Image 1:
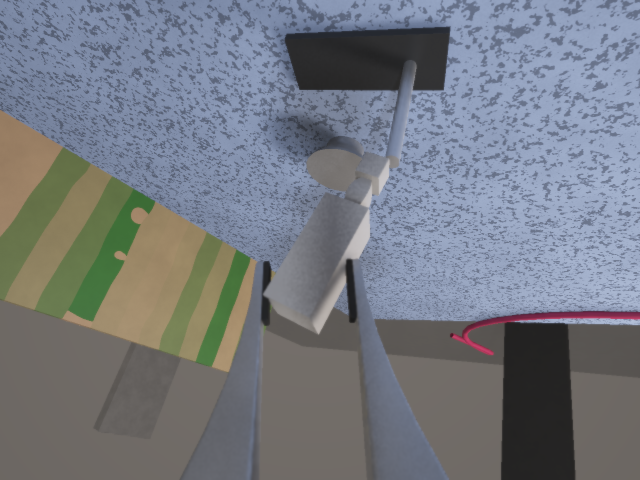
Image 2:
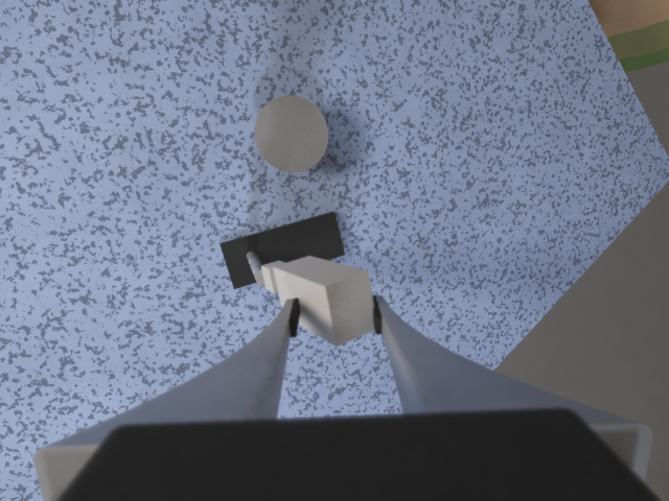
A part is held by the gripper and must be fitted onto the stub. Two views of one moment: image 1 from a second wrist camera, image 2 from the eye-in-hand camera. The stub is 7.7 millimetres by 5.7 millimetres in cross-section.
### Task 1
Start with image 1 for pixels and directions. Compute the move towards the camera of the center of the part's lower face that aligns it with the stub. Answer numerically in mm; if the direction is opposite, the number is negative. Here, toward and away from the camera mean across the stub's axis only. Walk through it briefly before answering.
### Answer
Image 1: leading end at (377, 164), stub at (391, 162)
Image 2: leading end at (272, 274), stub at (261, 277)
Let g be the gap along the axis, d the offset away from image 1's camera, and s the offset to the right in image 1
s ≈ -5.2 mm
In image 1 it looks 1.7 mm out along the axis: 0.78 g + 0.62 d + 0.01 s = 1.7
In image 2 it looks 0.9 mm out along the axis: 0.25 g - 0.92 d - 0.3 s = 0.9
Solving: g = 1.4 mm, d = 1.1 mm
=> +1.1

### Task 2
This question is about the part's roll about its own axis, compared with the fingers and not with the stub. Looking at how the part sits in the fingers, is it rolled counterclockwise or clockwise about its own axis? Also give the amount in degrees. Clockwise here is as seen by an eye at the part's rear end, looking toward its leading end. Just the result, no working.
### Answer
Counterclockwise, 9 degrees

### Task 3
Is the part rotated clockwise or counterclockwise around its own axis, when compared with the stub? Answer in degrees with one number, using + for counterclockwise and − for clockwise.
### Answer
-4

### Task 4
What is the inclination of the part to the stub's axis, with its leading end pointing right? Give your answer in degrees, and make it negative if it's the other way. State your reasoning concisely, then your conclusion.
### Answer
Leading end at (377, 164)
50 mm back along its center line: (318, 269)
If it were straight, that would be at (353, 280)
The difference has a component of 37.1 px left
At about 2.91 px/mm, that's 37.1 / 2.91 = 12.7 mm
Its rear end leans asin(12.7 / 50) = 15° that way, so its leading end points right
=> +15

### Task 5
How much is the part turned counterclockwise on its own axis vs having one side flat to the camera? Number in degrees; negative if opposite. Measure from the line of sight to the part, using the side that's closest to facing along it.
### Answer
+18

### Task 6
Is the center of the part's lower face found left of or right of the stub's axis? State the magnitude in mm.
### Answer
Left, 5.2 mm

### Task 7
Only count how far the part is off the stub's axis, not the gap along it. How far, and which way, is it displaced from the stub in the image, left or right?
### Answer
5.2 mm left
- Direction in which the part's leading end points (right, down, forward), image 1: [0.47, -0.80, 0.36]
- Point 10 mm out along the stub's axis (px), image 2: (264, 283)
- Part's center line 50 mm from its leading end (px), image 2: (325, 296)
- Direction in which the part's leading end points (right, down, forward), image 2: [-0.51, -0.10, 0.85]
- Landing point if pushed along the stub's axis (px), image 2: (272, 274)
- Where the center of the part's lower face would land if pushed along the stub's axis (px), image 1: (378, 161)

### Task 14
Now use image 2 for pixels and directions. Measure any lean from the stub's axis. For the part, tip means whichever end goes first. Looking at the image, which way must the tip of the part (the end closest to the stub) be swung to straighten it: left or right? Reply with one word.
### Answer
right

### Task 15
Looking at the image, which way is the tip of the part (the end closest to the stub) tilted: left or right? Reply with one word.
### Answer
left
